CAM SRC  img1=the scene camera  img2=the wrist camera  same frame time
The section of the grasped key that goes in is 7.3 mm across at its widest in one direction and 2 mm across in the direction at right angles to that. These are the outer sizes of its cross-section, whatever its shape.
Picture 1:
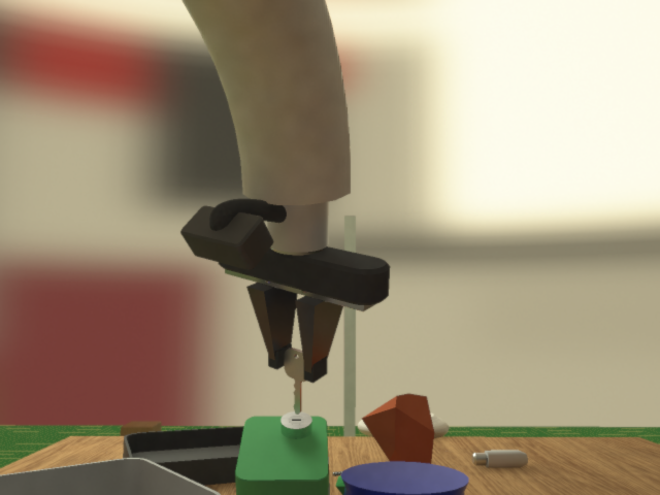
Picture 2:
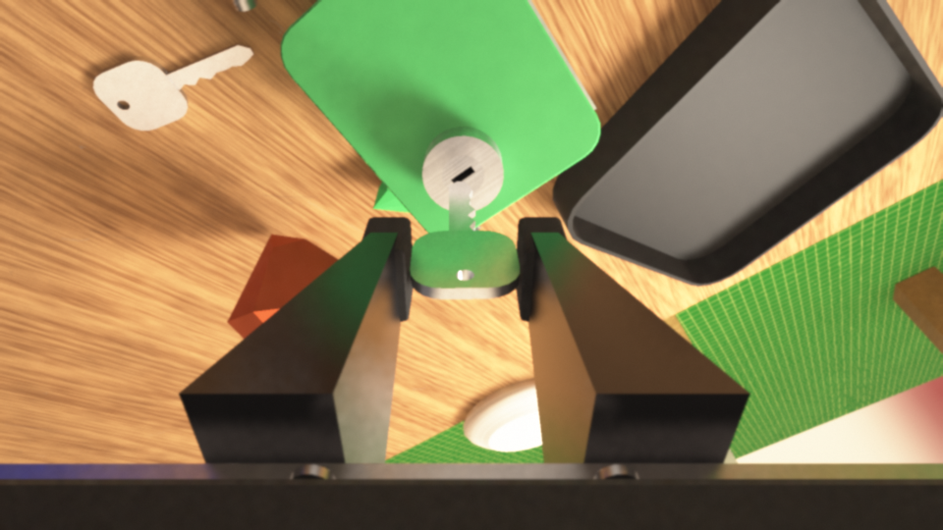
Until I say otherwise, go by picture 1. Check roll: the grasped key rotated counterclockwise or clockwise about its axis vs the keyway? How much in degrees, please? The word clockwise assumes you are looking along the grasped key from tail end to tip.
clockwise, 36 degrees
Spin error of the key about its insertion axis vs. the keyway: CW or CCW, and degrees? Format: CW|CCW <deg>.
CW 36
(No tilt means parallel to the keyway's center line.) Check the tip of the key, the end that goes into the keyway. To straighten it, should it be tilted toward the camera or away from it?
Away from it
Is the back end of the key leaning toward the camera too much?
No
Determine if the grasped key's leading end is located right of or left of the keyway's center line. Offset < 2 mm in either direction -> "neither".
neither
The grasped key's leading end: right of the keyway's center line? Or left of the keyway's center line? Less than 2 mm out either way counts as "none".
none
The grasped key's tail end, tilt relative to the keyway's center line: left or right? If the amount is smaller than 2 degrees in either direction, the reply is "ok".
ok
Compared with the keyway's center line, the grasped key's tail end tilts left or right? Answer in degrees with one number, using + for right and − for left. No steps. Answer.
0
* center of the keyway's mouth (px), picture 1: x=296, y=419
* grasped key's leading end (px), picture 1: x=297, y=413
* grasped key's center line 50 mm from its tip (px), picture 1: x=297, y=356
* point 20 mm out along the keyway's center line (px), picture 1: x=296, y=398
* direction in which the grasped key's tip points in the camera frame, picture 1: [-0.02, 0.97, 0.25]
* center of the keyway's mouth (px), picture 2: x=463, y=175
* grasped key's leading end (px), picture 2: x=461, y=184
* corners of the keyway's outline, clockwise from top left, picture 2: x=450, y=179, x=470, y=165, x=475, y=171, x=455, y=185
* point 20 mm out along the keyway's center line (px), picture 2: x=462, y=203
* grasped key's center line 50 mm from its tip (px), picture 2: x=465, y=279
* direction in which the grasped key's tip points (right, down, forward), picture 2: [-0.02, -0.56, 0.83]
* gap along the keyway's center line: 6 mm
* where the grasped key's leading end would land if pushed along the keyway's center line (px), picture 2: x=461, y=177
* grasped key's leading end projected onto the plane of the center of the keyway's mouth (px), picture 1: x=297, y=419
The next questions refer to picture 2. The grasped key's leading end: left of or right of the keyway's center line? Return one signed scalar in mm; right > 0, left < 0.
-1
